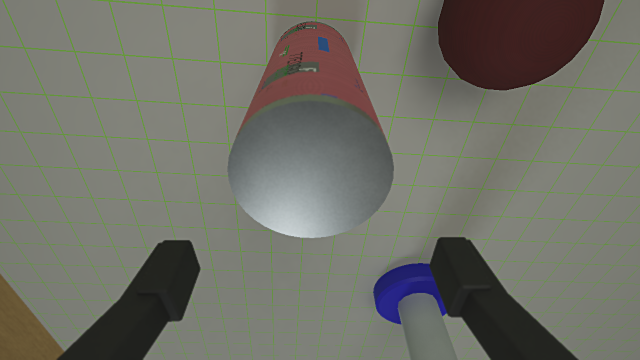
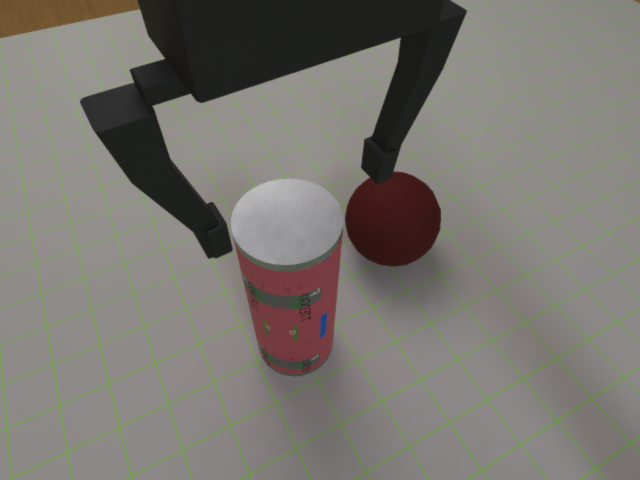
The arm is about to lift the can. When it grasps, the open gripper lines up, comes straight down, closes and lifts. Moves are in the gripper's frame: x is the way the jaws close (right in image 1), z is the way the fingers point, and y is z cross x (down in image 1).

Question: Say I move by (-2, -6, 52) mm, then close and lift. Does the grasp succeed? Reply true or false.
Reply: true

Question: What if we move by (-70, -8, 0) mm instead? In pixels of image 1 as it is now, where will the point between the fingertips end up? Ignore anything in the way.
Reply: (59, 236)

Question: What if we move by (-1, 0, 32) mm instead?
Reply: (311, 187)
